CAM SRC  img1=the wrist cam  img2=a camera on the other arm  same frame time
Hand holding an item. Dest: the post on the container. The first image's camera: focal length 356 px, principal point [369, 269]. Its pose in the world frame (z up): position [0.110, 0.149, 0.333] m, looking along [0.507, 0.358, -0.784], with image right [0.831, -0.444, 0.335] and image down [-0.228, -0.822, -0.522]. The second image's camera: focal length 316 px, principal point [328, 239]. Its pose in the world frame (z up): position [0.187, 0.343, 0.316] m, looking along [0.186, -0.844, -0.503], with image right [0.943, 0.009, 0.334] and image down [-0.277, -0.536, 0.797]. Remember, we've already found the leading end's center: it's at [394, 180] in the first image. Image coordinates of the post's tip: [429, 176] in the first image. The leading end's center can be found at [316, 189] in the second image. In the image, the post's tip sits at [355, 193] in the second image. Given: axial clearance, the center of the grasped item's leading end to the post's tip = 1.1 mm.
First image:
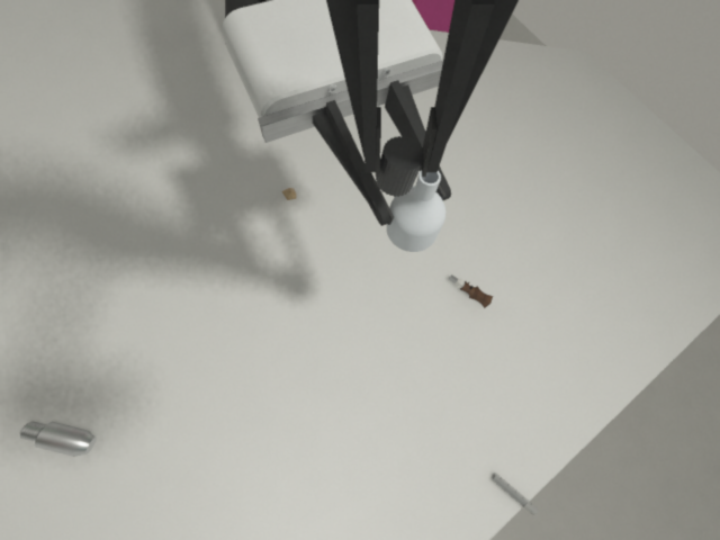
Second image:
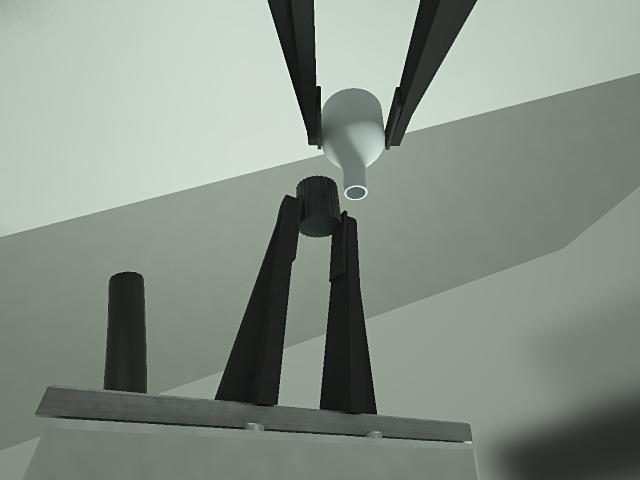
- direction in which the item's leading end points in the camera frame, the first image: [-0.15, 0.39, 0.91]
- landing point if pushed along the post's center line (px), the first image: [394, 182]

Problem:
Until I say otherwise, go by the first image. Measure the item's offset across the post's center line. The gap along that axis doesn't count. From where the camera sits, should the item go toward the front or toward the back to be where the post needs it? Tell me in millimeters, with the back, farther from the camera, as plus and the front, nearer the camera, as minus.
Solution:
+8.5 mm

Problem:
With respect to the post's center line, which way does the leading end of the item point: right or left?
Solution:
left
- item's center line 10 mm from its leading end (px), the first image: [399, 166]
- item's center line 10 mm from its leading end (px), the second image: [318, 208]
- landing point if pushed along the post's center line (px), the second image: [316, 187]

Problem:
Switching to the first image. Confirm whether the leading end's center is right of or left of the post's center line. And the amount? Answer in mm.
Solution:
15.8 mm left

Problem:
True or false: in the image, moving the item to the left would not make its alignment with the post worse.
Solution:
False
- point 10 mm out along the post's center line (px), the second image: [356, 211]

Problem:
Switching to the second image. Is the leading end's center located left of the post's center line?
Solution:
yes

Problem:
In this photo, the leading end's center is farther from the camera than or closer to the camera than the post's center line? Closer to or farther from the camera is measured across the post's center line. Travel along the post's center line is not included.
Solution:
closer

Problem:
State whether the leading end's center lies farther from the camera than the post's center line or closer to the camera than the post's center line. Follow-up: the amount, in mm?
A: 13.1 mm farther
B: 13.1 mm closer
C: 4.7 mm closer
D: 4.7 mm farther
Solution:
C
